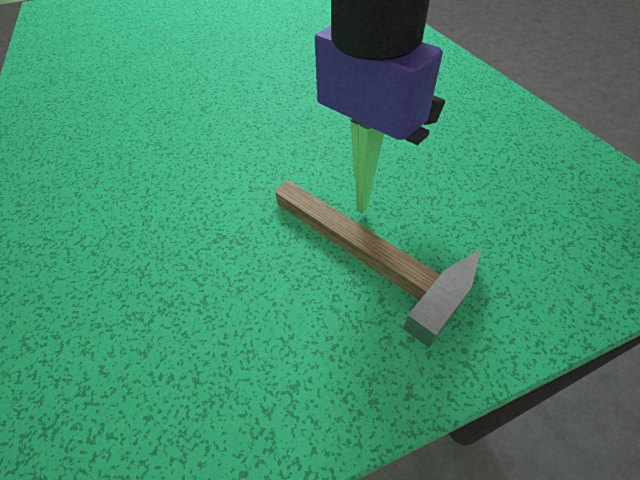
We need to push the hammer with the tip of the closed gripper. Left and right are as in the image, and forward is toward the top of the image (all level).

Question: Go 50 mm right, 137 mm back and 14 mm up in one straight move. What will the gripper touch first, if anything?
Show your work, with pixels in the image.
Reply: Path of the gripper's tip: (361, 210) to (435, 318)
Height above the table: 6 mm to 20 mm
After 46 mm, a finger hits the hammer at (379, 236).
Answer: The hammer
